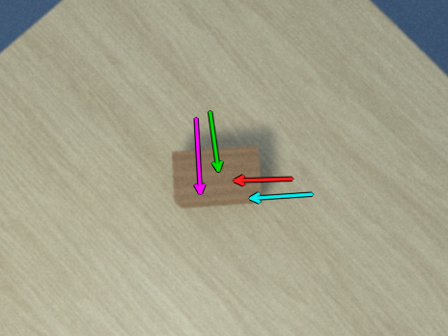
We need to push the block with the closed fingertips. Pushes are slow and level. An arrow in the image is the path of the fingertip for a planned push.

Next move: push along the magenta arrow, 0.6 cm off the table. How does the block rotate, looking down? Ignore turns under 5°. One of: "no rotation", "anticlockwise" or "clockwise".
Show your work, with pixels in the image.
The push goes from [196, 118] to [200, 192].
In the image, it goes mostly down.
The center of mass is at [218, 178].
The push's line passes left of the center of mass.
Pushing down, left of the center of mass, turns it counterclockwise.
Answer: anticlockwise
